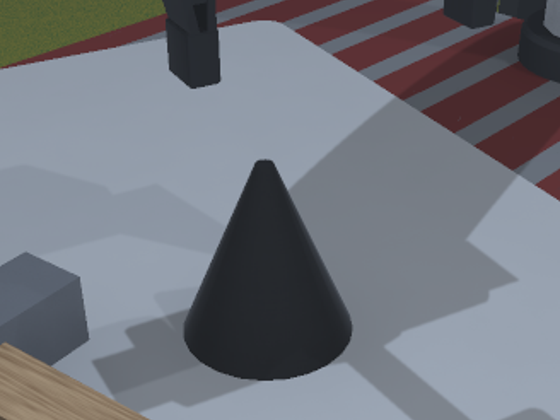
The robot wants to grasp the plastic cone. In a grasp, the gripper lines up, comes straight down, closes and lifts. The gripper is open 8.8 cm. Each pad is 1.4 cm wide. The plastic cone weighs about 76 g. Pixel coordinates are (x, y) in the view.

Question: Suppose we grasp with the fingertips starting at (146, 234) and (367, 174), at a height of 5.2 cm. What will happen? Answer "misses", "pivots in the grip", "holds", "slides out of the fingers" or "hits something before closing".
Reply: holds
